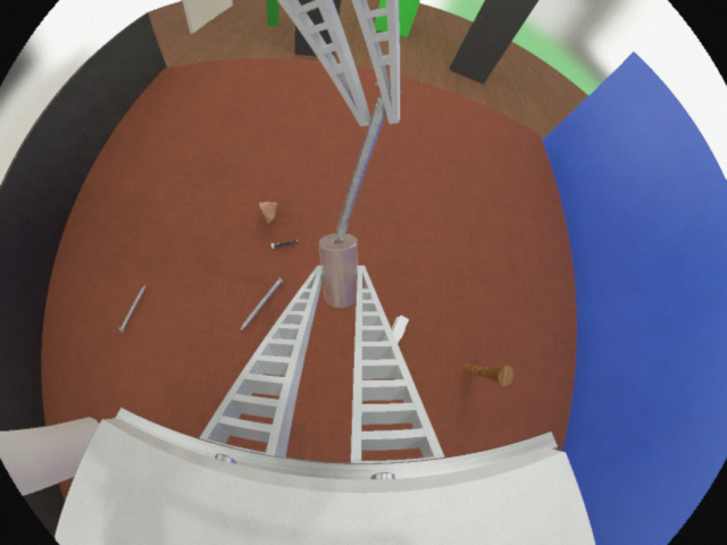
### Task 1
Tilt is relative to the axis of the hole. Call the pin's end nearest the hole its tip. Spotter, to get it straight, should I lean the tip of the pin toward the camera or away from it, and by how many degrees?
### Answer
Toward the camera, 9°
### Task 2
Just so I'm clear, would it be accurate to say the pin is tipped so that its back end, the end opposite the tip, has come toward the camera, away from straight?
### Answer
Yes
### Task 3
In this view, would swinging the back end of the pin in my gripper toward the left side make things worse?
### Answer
No
